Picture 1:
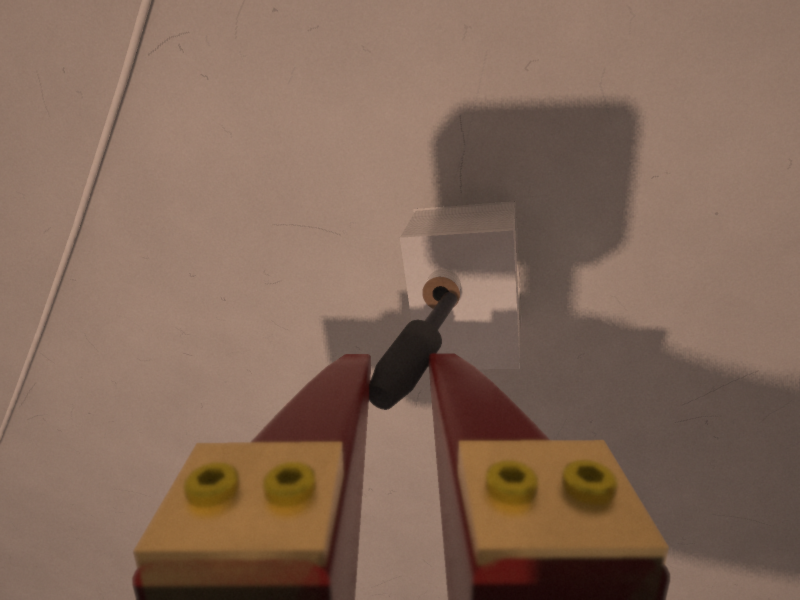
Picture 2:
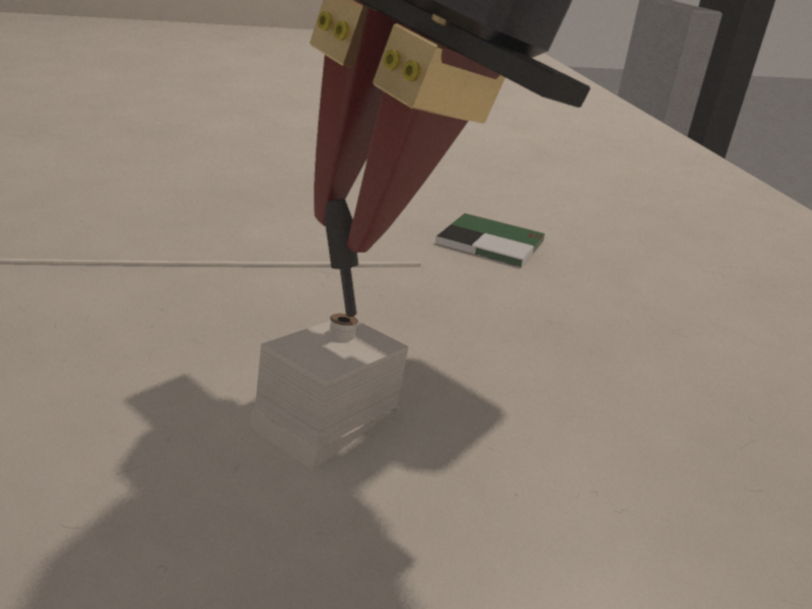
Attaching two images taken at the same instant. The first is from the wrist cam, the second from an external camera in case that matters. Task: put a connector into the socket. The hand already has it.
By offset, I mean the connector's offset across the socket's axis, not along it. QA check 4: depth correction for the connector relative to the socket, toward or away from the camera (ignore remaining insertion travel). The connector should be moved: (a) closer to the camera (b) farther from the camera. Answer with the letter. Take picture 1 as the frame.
b
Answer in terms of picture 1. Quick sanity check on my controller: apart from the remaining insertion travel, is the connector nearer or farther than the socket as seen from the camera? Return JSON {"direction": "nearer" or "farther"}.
{"direction": "nearer"}
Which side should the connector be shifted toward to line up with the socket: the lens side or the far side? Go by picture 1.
the far side
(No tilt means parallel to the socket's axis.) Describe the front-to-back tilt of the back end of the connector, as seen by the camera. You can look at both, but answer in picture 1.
Leaning away from the camera
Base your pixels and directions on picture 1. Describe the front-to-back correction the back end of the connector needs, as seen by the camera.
Leaning toward the camera
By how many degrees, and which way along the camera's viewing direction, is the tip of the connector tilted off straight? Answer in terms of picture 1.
11° toward the camera
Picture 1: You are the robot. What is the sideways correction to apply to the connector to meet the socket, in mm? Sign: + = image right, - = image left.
-2.8 mm
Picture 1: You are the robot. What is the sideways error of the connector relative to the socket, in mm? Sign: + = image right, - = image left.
+2.8 mm
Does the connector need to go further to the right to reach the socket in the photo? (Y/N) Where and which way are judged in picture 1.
N
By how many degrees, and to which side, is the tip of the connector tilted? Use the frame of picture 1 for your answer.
13° to the right
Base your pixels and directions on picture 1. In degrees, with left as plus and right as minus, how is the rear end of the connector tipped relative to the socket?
+13°
